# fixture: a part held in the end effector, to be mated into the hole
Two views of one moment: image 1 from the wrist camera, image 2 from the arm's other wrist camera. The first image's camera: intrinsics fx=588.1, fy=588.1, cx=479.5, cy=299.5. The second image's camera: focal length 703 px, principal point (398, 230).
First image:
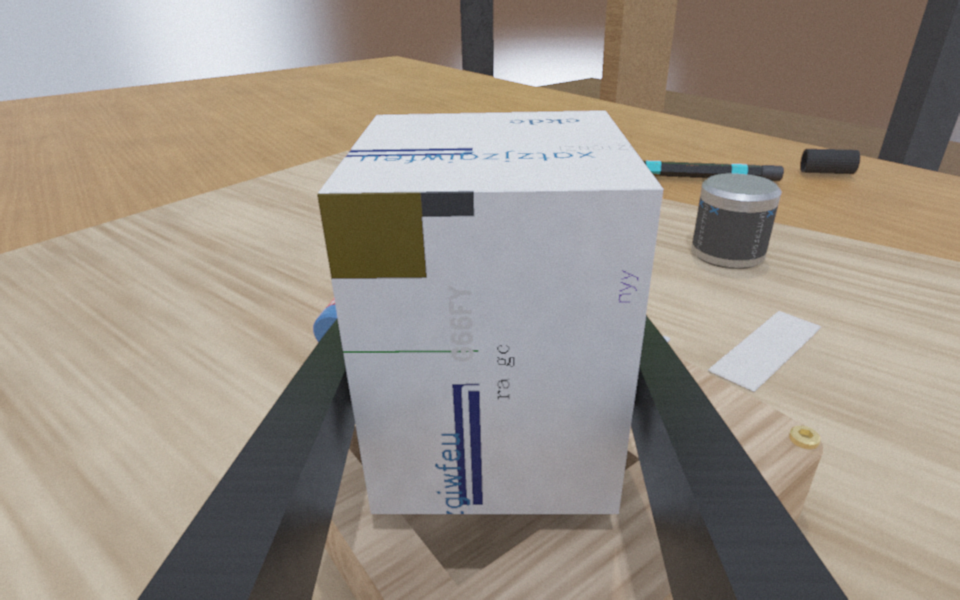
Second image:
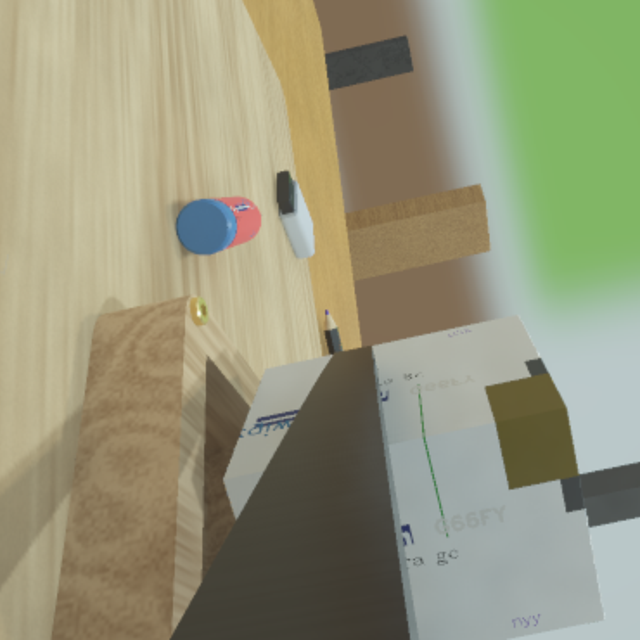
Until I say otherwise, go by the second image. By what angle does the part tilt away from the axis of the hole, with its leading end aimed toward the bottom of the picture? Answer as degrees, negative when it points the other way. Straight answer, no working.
0
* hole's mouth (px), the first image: (484, 446)
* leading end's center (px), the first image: (494, 429)
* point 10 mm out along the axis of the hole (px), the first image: (483, 416)
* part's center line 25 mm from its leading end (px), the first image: (492, 345)
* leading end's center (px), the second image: (275, 509)
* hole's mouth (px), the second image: (246, 502)
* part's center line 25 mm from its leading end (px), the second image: (374, 488)
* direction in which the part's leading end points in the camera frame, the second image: [-0.98, 0.22, 0.03]
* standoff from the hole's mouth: 6.9 mm
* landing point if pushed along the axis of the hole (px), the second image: (247, 514)
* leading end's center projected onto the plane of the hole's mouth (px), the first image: (494, 449)
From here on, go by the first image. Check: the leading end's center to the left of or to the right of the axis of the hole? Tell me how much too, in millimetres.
2.6 mm right
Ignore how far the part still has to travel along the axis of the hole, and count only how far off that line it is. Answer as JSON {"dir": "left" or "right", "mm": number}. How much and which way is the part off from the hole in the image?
{"dir": "right", "mm": 2.6}
